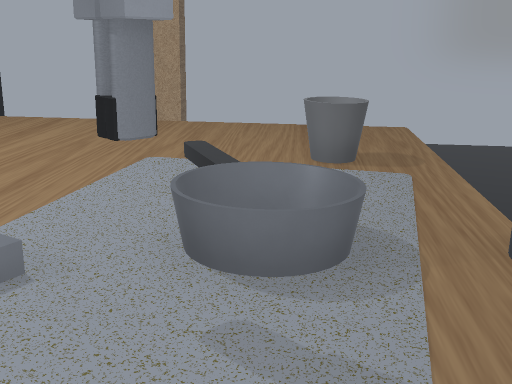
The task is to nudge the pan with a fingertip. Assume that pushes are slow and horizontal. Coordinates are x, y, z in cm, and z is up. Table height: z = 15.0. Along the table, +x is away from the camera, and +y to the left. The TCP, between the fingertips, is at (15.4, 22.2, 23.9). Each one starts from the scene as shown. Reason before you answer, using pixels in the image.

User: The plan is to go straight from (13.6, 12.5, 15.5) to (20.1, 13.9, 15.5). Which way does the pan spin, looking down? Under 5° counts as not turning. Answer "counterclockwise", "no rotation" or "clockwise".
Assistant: Center of mass: (261, 217)
Path: (304, 297) to (275, 252)
The line of the push goes through the center of mass.
That leaves almost no lever to turn it.
Answer: no rotation

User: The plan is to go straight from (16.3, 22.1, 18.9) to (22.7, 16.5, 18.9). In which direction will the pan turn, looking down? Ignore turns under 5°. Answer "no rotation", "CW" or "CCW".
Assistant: Center of mass: (261, 217)
Path: (136, 219) to (236, 191)
Looking along the push, its line passes 0.4 cm left of the center of mass.
That leaves almost no lever to turn it.
Answer: no rotation

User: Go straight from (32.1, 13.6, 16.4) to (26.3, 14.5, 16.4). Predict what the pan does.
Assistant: Center of mass: (261, 217)
Path: (273, 191) to (265, 211)
The line of the push goes through the center of mass.
That leaves almost no lever to turn it.
Answer: It slides along with almost no turn.

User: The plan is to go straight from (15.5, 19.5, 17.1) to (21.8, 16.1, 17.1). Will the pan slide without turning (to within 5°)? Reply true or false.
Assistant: Center of mass: (261, 217)
Path: (179, 254) to (242, 221)
Looking along the push, its line passes 0.1 cm left of the center of mass.
That leaves almost no lever to turn it.
Answer: true

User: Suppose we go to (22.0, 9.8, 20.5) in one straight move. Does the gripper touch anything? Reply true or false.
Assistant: Path of the gripper's tip: (127, 136) to (337, 173)
Height above the table: 8.9 cm to 5.5 cm
Nothing is in the way.
Answer: false
